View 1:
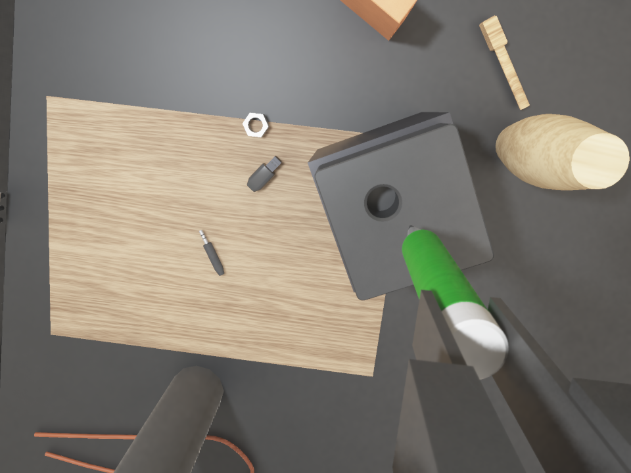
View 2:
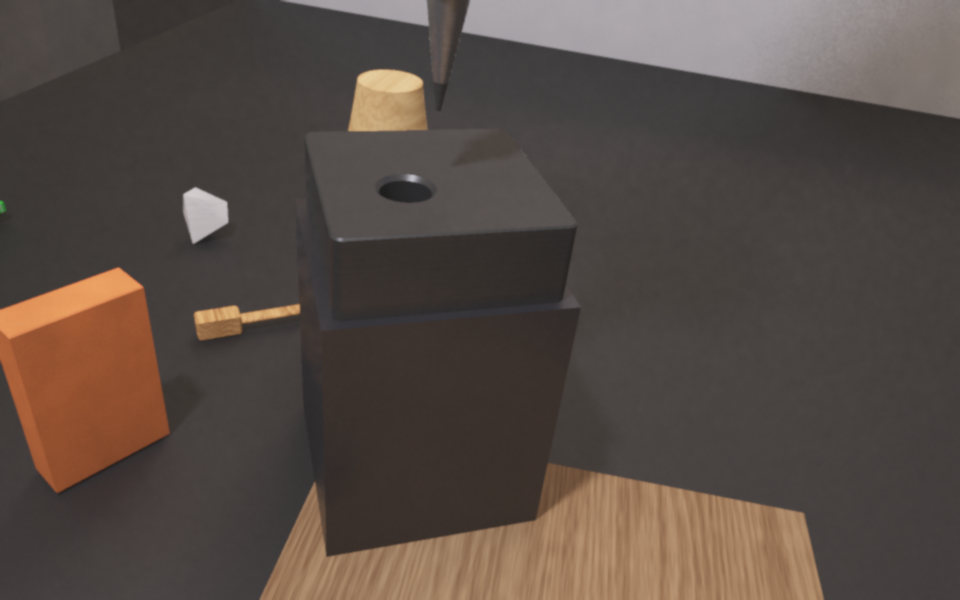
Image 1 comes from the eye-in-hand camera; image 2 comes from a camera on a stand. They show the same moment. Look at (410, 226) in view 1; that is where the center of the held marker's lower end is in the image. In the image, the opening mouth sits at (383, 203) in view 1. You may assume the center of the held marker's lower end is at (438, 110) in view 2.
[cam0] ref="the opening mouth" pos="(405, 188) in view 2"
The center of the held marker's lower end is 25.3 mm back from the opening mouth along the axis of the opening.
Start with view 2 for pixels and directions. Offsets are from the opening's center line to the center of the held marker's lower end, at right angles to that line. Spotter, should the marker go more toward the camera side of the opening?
Yes
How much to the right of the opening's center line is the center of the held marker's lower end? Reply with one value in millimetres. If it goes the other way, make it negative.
+9.9
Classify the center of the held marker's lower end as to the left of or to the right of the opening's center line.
right
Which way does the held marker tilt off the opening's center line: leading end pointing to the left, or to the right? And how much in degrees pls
left, 1 degree
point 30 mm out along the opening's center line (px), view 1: (387, 212)
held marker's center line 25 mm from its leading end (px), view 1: (416, 238)
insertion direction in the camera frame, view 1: [0.06, -0.24, 0.97]
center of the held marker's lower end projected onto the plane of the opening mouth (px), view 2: (433, 174)
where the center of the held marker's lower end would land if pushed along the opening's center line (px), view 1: (405, 217)
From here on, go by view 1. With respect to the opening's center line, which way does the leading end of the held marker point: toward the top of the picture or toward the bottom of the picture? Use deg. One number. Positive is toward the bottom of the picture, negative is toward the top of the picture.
-1
